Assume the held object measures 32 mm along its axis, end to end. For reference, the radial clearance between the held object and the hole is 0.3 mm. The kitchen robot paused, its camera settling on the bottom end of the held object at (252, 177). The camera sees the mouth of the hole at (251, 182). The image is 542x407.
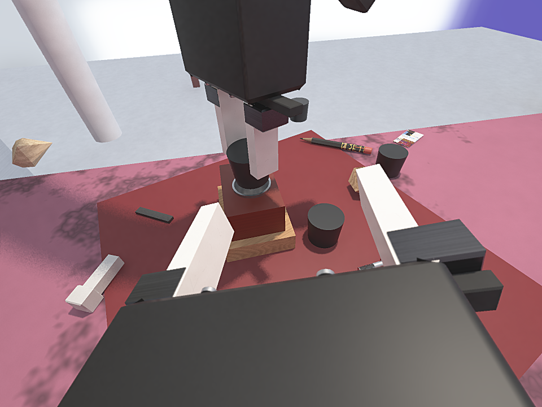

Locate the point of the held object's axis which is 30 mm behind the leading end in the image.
(247, 151)
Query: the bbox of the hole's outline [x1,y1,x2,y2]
[234, 172, 269, 194]
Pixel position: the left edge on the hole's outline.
(234, 185)
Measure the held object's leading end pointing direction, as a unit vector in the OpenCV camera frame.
[0.08, 0.64, 0.76]
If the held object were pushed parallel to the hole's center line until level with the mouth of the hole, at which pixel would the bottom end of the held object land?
(253, 183)
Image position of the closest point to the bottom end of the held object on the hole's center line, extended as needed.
(250, 176)
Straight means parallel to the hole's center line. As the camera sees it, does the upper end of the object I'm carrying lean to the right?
No
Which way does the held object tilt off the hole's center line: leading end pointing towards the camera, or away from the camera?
Away
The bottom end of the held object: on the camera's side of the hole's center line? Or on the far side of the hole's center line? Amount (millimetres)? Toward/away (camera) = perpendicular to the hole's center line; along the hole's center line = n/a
Camera's side, 0.6 mm
